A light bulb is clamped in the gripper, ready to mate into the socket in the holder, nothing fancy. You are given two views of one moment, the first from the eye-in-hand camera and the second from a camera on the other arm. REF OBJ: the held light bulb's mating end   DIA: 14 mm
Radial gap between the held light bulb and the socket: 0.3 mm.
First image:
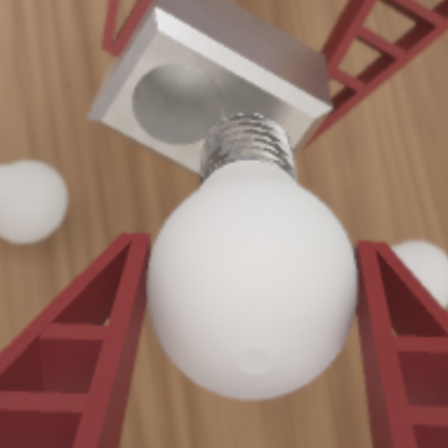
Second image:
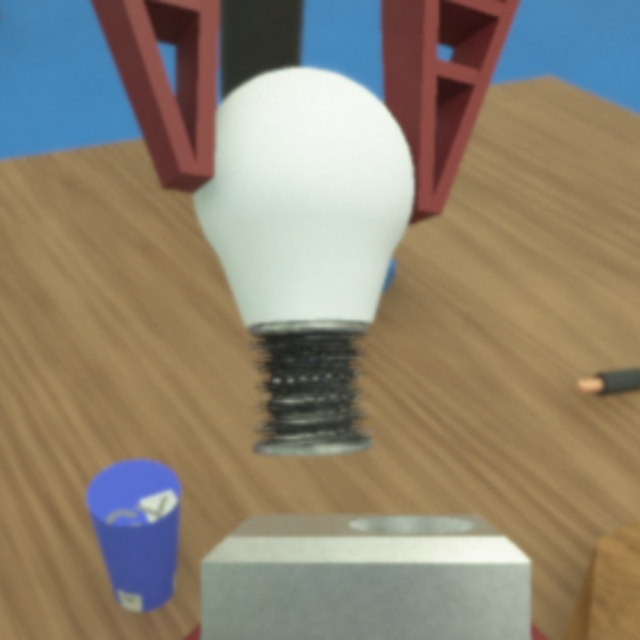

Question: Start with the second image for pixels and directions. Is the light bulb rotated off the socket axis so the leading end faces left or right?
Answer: Right
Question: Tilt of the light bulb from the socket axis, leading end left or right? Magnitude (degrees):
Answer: Right, 2°
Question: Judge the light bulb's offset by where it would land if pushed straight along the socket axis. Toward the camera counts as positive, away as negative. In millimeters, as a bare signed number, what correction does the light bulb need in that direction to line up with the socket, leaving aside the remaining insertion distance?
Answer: -3.2
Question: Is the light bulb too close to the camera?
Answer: Yes.
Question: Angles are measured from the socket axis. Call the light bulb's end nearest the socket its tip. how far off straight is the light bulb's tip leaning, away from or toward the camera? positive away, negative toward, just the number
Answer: +2°
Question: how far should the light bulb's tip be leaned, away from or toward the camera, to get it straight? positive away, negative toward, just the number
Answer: -2°
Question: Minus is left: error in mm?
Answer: -11.2 mm
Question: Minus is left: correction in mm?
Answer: 11.2 mm
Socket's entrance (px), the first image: [177, 105]
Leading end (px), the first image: [247, 151]
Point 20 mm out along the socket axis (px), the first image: [161, 175]
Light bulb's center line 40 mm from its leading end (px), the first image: [255, 351]
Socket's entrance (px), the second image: [412, 524]
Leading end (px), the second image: [313, 450]
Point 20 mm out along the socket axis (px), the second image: [412, 350]
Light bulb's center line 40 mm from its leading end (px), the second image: [300, 91]
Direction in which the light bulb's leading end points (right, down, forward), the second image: [0.03, 1.00, 0.00]
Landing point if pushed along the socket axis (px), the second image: [313, 528]
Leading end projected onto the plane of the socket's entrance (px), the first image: [248, 123]
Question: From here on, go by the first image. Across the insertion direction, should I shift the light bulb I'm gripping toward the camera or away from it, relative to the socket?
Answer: I should shift it toward the camera.
